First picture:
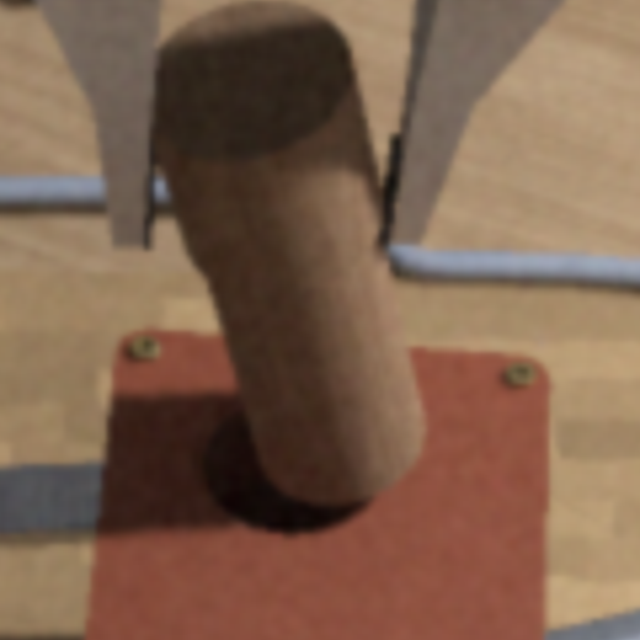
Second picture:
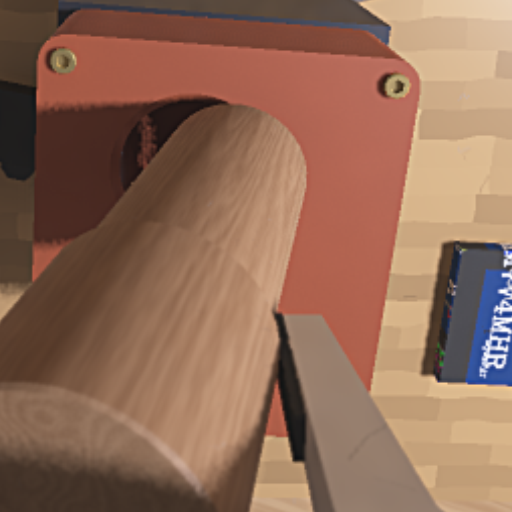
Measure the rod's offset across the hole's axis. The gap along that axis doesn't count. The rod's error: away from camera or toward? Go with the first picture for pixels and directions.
Away from the camera.

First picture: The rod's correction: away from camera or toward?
Toward the camera.

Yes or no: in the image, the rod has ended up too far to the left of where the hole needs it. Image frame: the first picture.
No

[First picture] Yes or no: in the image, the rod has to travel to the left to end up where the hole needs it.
Yes

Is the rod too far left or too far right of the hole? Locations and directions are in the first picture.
right

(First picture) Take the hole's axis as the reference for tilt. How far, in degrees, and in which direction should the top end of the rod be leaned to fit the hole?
13° to the right

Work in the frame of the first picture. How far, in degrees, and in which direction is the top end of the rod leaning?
13° to the left
